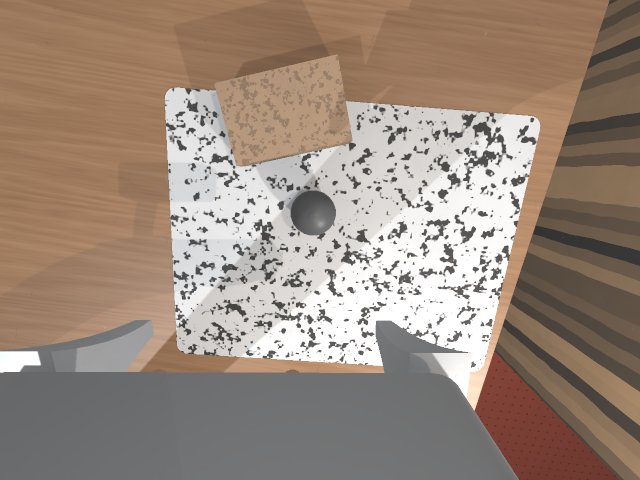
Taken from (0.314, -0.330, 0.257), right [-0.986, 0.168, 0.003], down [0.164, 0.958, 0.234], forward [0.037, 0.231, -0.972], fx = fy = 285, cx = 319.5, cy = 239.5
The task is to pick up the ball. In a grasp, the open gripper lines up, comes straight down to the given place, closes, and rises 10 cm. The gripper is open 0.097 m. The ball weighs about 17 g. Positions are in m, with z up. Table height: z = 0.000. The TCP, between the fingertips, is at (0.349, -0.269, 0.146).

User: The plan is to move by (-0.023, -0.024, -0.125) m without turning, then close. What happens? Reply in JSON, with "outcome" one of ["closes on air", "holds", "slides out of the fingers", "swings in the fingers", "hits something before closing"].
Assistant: {"outcome": "holds"}

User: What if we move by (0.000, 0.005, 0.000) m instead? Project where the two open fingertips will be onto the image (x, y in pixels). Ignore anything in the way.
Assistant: (156, 337) and (377, 338)

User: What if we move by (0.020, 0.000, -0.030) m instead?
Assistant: (148, 303) and (328, 303)

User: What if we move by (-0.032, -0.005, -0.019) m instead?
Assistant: (234, 287) and (431, 287)

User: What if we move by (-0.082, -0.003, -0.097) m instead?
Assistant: (330, 237) and (458, 238)

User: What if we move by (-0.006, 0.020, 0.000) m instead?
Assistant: (179, 364) and (394, 364)

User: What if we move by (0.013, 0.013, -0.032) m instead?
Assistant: (169, 320) and (344, 320)

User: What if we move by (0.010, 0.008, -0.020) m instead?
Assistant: (161, 322) and (350, 322)

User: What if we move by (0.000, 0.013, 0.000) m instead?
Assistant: (161, 352) and (379, 353)
